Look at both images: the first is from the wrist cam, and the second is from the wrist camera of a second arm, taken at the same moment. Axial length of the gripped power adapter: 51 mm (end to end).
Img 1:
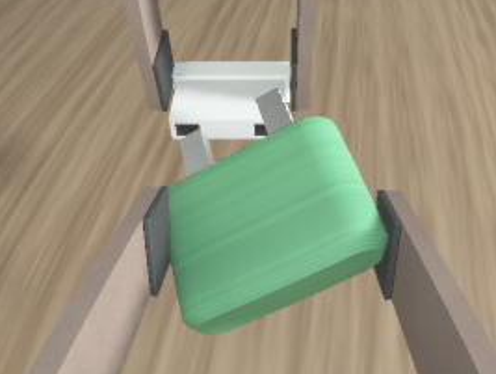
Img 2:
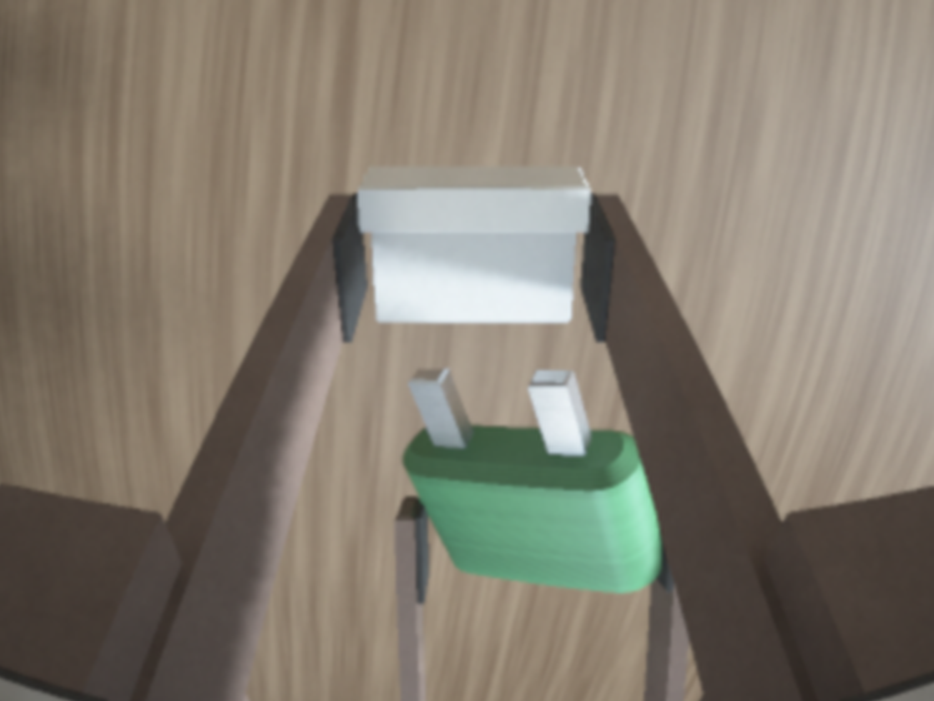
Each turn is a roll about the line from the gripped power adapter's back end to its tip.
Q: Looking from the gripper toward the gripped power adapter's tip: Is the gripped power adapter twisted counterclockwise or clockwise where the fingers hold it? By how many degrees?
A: Counterclockwise, 24°

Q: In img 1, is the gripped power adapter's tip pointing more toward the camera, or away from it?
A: Away
